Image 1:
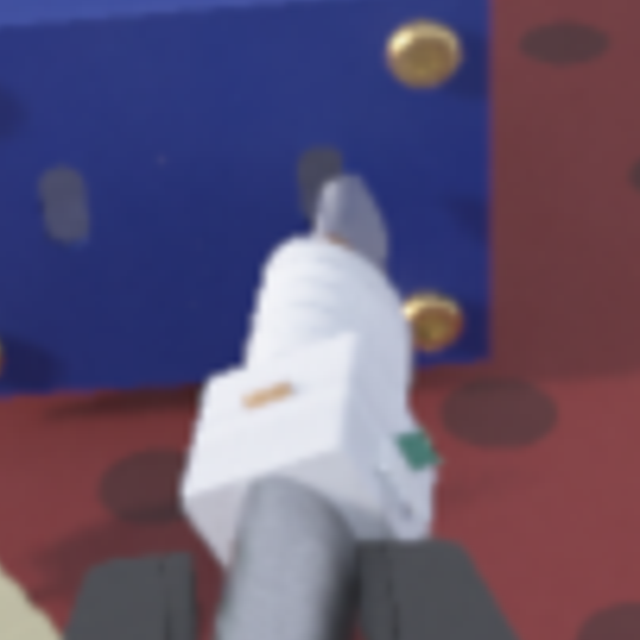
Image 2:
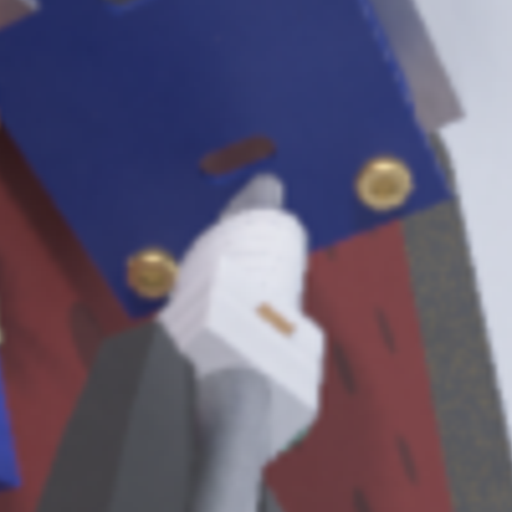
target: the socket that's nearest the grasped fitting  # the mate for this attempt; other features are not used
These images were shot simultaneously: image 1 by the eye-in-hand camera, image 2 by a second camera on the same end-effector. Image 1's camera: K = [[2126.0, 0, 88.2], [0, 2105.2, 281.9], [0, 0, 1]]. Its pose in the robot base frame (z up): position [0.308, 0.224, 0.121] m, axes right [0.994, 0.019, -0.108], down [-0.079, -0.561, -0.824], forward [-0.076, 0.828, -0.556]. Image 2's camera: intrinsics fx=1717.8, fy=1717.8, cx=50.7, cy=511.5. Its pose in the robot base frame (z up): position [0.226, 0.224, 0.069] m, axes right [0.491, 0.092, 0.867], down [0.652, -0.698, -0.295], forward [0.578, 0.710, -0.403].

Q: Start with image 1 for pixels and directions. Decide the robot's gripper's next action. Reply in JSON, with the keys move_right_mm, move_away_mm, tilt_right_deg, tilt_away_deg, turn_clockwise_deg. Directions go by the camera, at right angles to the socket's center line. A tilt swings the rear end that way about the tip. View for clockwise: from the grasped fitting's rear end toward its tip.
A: {"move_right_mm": -2.8, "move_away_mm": 0.3, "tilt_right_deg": 10, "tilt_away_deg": 1, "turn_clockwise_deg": 24}
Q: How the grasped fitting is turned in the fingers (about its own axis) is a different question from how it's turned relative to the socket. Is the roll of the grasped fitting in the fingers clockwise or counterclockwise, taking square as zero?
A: Counterclockwise
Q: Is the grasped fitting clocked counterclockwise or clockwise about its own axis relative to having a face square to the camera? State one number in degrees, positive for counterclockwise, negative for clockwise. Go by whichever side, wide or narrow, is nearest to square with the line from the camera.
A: 34
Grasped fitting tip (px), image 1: (357, 198)
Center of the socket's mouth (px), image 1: (322, 188)
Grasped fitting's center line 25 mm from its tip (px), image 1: (329, 377)
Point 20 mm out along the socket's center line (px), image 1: (341, 323)
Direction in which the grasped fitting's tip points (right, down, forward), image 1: [0.19, -0.56, 0.80]
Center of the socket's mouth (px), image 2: (237, 159)
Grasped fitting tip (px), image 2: (252, 194)
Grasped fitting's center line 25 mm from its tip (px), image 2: (231, 311)
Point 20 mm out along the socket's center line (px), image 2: (234, 275)
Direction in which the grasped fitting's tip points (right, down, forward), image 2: [0.17, -0.58, 0.80]
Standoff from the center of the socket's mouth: 3.0 mm
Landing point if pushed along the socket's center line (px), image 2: (253, 178)
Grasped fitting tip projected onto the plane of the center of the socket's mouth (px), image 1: (354, 180)
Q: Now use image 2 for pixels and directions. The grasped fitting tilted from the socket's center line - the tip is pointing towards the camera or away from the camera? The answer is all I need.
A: Away
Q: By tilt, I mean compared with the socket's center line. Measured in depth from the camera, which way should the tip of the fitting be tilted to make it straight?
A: Toward the camera
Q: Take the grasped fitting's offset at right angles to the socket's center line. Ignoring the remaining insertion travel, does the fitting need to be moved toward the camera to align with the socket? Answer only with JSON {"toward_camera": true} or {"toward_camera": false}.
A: {"toward_camera": true}
